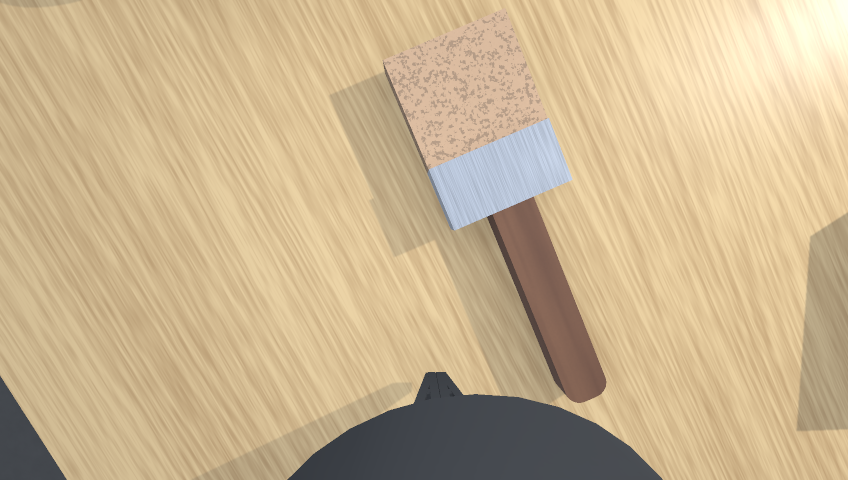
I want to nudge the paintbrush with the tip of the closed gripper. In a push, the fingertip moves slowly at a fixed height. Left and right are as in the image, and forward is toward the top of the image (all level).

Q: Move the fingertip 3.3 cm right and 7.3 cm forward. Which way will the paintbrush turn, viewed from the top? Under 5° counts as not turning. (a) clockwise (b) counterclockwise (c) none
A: b

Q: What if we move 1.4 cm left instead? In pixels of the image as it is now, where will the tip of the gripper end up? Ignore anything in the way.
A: (403, 377)
